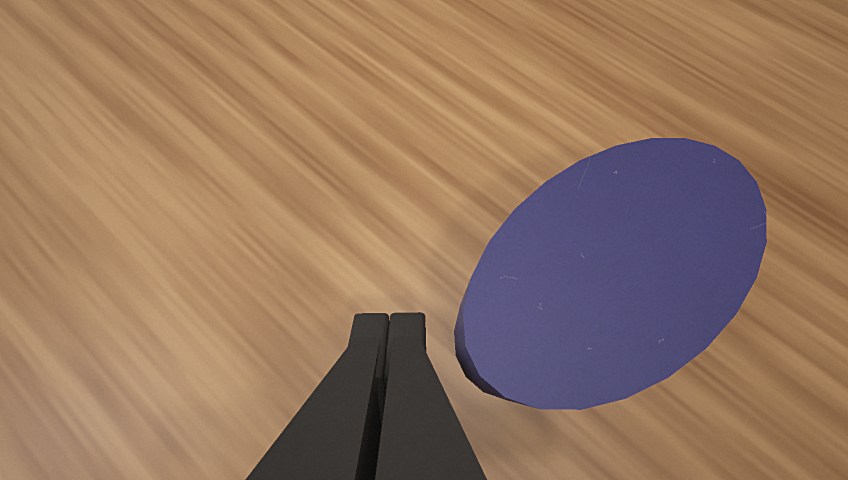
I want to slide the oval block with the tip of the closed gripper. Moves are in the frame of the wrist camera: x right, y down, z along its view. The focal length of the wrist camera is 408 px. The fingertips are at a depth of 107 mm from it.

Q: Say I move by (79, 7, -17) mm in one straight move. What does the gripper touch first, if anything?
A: The oval block

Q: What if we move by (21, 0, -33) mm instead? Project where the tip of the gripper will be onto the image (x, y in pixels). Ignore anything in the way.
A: (491, 385)

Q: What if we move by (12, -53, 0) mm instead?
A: (437, 140)

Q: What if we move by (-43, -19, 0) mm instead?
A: (228, 269)

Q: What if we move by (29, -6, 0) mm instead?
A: (501, 319)
